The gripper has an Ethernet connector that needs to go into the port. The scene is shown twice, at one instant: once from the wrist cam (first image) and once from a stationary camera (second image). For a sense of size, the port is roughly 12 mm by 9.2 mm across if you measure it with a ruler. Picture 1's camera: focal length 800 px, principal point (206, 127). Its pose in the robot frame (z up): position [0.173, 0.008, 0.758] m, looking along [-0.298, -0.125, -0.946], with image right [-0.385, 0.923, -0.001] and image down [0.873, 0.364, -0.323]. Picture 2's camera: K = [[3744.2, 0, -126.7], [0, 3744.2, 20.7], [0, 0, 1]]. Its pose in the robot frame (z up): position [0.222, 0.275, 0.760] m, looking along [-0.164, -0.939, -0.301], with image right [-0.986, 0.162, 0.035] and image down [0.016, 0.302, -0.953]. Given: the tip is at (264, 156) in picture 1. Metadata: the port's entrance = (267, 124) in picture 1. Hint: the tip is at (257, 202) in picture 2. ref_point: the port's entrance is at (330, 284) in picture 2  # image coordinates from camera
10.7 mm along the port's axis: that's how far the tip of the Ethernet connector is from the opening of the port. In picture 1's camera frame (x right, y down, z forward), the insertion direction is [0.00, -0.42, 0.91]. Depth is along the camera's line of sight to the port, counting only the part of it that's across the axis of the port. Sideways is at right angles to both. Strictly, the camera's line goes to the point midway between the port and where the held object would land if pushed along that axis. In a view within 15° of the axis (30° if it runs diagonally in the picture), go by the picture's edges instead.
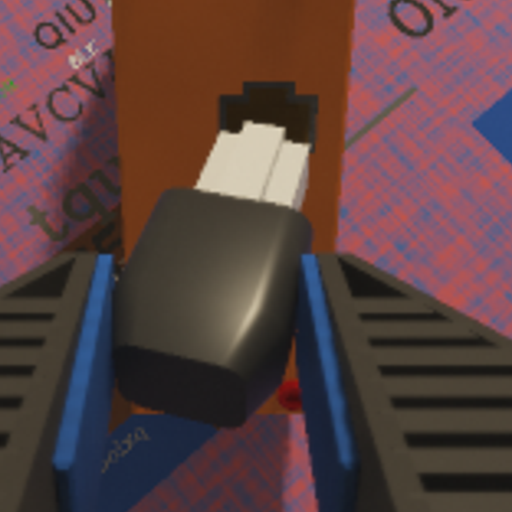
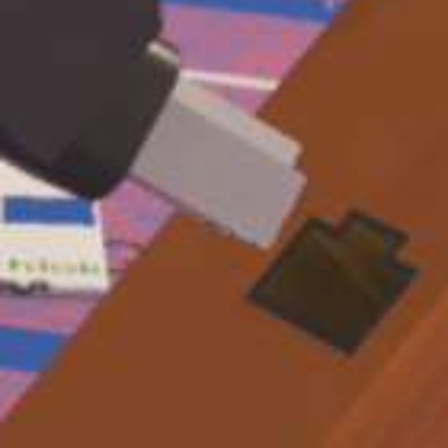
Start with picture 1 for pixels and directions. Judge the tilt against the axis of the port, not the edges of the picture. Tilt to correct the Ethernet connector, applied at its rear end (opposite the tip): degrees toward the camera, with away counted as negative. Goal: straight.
11°

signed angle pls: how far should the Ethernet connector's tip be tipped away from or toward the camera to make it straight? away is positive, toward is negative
+11°

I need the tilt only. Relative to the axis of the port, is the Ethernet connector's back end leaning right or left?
Left

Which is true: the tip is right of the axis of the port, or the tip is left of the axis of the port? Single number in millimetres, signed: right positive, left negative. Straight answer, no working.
-1.1

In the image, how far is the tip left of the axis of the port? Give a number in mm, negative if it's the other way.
1.1

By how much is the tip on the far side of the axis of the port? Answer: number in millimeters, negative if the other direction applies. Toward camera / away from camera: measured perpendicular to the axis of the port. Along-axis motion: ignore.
-0.4

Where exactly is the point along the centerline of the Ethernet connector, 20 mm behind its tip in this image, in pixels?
(223, 267)

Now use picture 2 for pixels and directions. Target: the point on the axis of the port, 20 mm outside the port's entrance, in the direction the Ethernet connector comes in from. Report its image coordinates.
(205, 141)

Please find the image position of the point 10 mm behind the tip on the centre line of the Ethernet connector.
(158, 145)

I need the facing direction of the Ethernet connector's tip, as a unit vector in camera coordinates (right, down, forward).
[0.81, 0.47, 0.34]

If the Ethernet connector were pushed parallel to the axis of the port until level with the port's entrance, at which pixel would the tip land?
(323, 278)

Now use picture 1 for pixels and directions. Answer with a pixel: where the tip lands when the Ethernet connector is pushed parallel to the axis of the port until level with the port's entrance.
(259, 123)
